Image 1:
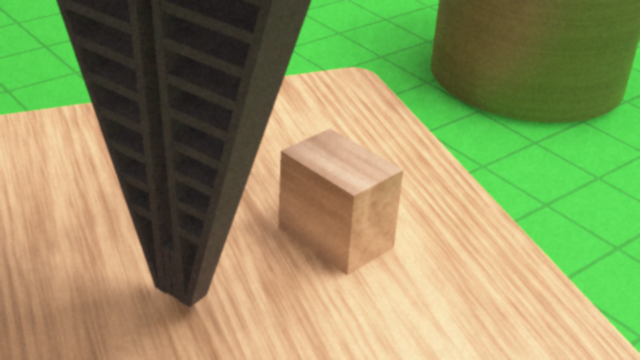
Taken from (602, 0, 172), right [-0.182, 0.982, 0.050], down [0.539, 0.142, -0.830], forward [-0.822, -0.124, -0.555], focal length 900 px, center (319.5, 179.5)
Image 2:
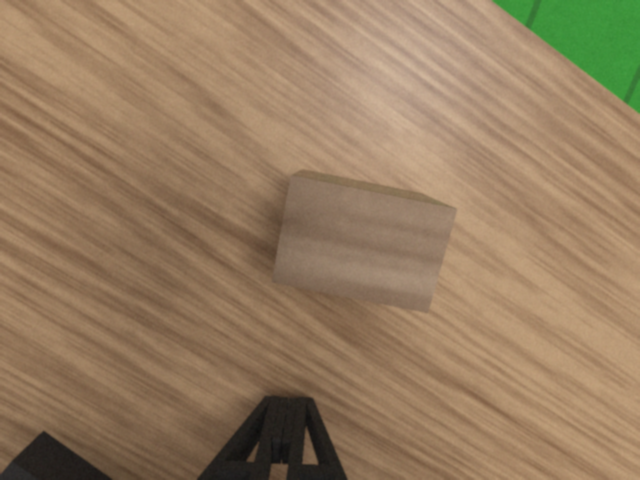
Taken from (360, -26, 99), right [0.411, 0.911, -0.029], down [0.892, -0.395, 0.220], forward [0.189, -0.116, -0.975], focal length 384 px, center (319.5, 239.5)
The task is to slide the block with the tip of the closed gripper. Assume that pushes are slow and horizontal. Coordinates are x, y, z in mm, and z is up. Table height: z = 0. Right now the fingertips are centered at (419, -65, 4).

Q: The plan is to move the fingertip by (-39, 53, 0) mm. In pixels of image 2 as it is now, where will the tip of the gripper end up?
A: (417, 205)

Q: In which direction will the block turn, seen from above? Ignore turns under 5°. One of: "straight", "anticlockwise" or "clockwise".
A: anticlockwise

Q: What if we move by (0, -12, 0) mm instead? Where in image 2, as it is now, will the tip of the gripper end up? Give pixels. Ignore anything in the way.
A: (252, 421)

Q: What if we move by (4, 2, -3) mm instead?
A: (302, 410)

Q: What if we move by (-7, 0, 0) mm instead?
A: (278, 388)
